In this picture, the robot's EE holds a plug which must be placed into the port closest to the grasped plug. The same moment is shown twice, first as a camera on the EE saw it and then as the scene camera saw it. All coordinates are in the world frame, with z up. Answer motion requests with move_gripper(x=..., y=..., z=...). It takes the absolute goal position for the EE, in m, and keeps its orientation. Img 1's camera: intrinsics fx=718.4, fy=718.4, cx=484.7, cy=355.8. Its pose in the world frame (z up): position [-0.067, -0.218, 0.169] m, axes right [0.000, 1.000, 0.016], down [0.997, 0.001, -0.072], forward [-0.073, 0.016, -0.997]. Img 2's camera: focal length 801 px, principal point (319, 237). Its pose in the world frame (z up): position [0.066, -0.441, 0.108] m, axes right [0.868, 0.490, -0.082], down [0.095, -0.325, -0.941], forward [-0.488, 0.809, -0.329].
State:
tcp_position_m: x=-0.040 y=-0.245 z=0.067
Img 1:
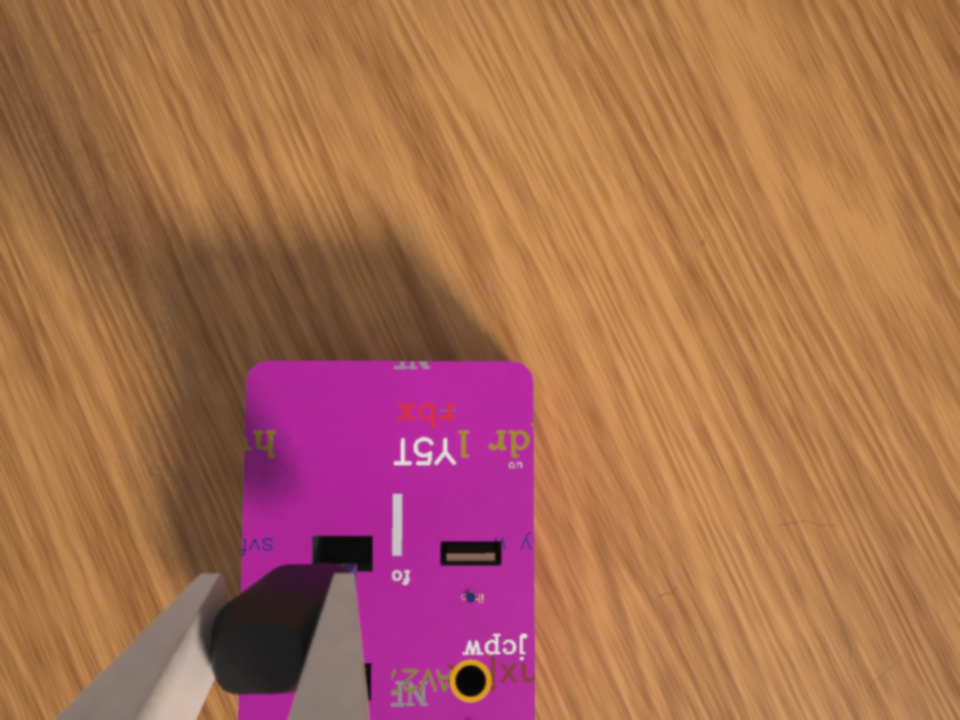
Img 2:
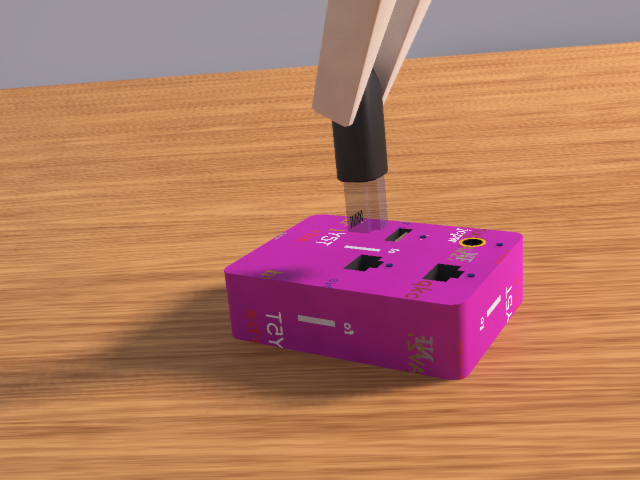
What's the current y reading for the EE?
-0.245 m
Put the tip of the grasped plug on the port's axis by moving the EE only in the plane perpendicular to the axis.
move_gripper(x=-0.043, y=-0.244, z=0.067)
